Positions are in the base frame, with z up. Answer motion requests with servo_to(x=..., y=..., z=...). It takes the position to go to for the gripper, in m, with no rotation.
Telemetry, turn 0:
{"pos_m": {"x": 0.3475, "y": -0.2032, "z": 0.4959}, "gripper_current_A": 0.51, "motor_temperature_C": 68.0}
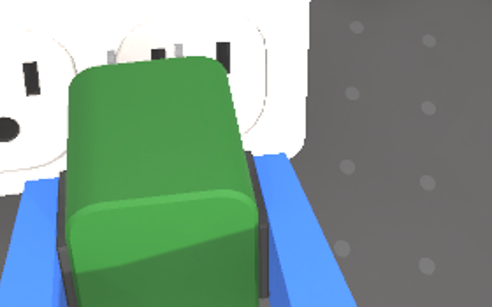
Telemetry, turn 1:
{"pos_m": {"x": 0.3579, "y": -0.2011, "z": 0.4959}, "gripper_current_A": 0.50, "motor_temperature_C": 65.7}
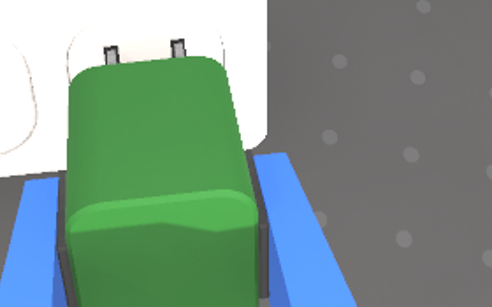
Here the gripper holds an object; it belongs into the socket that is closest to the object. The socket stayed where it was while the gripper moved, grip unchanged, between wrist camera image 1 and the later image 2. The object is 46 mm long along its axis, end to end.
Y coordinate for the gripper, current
-0.2011 m

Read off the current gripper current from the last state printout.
0.50 A

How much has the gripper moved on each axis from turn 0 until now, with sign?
{"x": 0.0104, "y": 0.0021, "z": 0.0000}

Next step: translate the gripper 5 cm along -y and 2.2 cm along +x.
servo_to(x=0.3799, y=-0.2511, z=0.4959)
